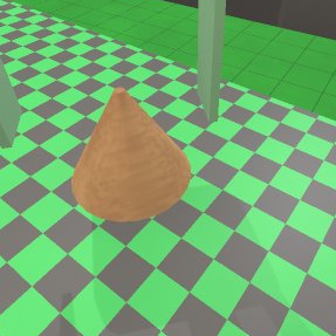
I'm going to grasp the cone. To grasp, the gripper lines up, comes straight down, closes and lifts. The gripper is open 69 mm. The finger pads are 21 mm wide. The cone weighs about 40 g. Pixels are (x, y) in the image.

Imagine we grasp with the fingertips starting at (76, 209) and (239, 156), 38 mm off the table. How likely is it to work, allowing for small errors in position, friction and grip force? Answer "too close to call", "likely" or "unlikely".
unlikely
